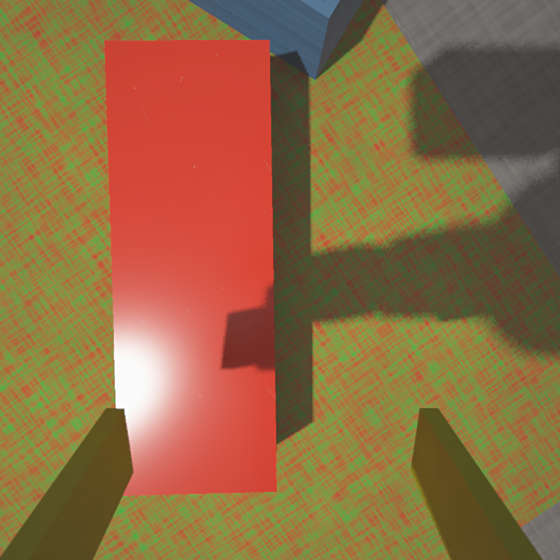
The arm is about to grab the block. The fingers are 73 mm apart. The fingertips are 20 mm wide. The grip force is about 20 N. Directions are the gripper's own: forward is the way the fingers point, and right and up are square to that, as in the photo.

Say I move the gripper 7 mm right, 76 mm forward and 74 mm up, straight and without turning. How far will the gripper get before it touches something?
About 82 mm

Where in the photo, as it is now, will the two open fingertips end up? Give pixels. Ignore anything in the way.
(200, 149) and (382, 151)

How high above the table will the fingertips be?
26 mm
